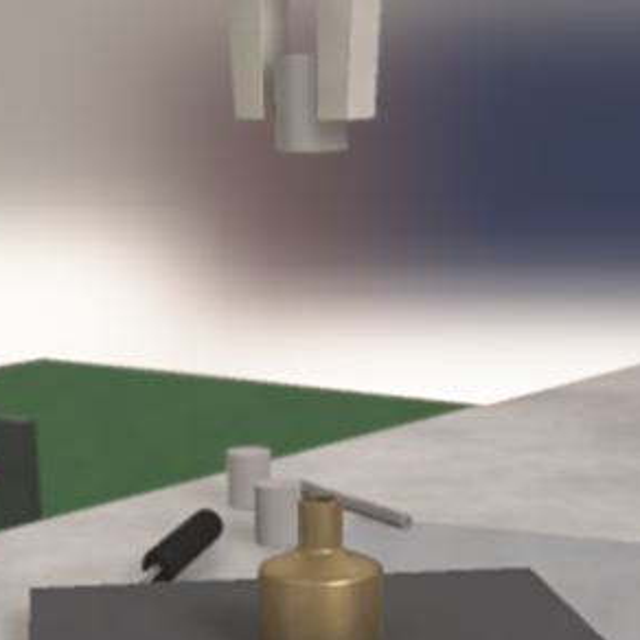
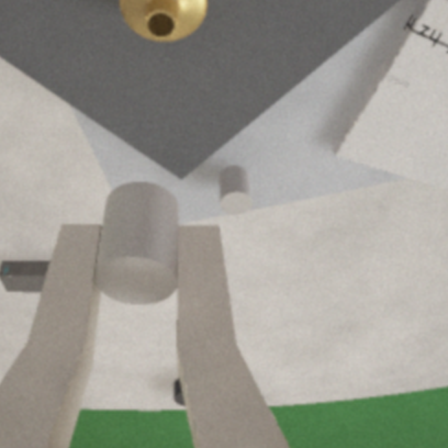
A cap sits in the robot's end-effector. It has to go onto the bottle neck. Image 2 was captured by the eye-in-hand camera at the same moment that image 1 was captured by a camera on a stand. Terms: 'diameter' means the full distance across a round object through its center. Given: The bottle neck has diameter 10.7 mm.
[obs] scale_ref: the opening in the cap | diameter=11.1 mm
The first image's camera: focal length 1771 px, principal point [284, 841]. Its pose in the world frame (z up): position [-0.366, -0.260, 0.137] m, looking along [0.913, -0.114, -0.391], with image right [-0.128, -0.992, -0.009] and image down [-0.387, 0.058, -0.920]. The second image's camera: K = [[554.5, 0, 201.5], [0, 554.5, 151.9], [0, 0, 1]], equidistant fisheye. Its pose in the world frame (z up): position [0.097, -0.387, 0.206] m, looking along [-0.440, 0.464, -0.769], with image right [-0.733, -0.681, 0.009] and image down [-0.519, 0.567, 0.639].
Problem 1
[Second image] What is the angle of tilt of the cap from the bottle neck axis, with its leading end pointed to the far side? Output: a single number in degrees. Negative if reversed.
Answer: -1

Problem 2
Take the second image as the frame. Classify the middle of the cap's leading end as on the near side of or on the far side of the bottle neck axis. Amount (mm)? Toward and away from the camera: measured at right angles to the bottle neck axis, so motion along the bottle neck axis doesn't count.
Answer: far side, 2.9 mm

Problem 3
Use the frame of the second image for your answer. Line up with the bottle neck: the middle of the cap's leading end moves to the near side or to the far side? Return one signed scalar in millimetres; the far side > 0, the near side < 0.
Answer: -2.9
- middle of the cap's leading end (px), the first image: [311, 150]
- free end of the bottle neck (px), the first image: [320, 499]
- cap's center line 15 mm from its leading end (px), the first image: [310, 76]
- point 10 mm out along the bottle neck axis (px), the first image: [320, 457]
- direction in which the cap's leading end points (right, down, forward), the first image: [0.02, 0.91, 0.41]
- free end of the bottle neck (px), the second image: [160, 25]
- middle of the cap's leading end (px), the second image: [142, 206]
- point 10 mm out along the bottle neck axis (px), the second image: [158, 39]
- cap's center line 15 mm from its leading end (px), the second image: [137, 264]
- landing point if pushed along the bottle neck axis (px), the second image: [160, 33]
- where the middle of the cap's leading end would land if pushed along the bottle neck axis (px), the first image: [312, 501]

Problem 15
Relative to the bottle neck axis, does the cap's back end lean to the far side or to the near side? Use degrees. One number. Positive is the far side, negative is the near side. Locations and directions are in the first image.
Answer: -1

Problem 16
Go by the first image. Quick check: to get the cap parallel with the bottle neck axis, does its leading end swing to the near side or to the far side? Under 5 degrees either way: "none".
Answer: none
